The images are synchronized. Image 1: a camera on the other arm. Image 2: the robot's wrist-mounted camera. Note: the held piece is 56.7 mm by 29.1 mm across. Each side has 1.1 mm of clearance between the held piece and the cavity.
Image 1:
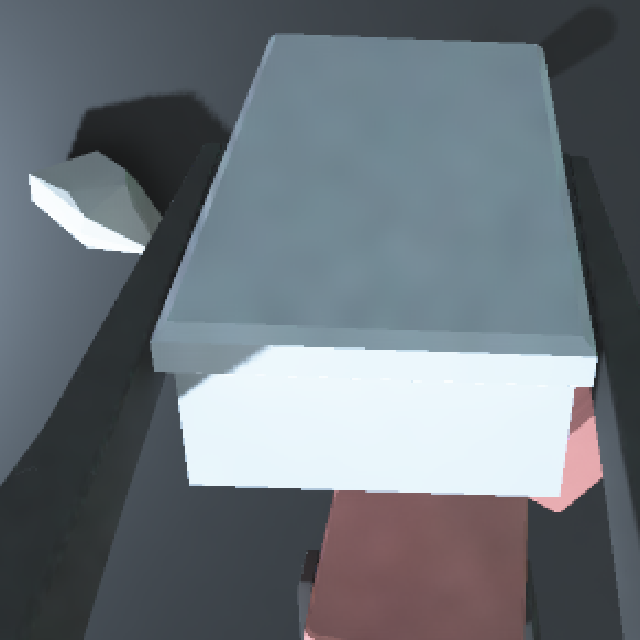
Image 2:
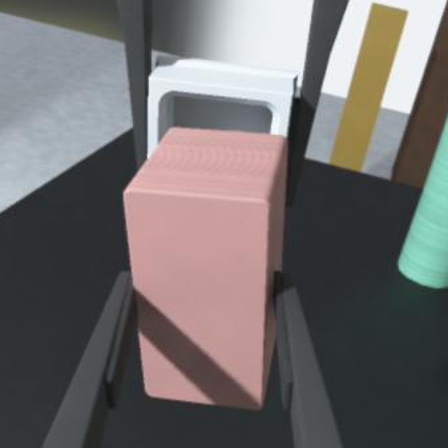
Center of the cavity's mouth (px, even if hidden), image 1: (392, 295)
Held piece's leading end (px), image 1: (435, 471)
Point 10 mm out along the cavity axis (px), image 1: (391, 349)
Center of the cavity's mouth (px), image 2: (212, 197)
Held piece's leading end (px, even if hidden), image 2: (227, 233)
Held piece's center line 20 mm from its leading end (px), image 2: (212, 276)
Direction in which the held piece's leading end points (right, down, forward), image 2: [0.15, -0.55, 0.82]
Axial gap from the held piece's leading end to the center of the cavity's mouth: 30.8 mm
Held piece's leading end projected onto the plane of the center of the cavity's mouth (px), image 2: (236, 187)
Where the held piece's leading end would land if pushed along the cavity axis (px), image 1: (442, 316)

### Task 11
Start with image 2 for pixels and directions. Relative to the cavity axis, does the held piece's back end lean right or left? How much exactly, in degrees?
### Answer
5° left

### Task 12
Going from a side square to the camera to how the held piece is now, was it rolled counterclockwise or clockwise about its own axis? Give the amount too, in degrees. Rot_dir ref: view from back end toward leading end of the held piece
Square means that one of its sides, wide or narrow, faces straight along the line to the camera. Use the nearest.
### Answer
17° counterclockwise

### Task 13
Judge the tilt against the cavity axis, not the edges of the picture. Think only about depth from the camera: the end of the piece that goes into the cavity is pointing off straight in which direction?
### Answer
Toward the camera

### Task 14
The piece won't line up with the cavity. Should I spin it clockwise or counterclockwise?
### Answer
Spin it 4° clockwise.

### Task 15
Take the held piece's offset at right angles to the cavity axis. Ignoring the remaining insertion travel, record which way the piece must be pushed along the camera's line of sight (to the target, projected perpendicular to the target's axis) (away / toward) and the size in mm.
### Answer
Away, 5.1 mm

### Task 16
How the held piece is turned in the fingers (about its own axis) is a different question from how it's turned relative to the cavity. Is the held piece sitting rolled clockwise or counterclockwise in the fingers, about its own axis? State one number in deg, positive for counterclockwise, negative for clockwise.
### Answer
1

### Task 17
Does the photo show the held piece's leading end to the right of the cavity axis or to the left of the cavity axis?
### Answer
Right

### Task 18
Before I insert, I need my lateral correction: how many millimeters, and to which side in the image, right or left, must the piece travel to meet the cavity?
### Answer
6.5 mm, left
